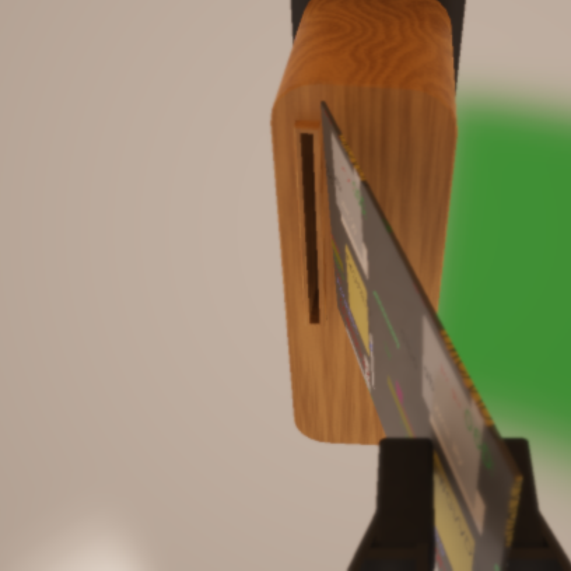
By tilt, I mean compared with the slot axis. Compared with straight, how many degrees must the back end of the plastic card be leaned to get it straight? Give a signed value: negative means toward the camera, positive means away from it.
+6°
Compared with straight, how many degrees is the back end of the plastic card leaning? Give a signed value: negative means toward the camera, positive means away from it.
-6°
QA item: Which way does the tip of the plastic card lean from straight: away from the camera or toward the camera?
The tip leans 6° away from the camera.
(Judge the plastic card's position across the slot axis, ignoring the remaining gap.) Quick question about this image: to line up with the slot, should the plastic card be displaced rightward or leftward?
It should be displaced leftward.
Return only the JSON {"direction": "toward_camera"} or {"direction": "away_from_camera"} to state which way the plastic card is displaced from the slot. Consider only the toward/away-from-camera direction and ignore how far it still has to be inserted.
{"direction": "toward_camera"}
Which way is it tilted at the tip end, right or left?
left
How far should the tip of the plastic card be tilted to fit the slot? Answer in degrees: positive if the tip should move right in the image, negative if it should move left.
+19°
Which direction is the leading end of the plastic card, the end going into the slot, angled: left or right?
left
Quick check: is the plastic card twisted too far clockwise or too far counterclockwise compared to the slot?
counterclockwise
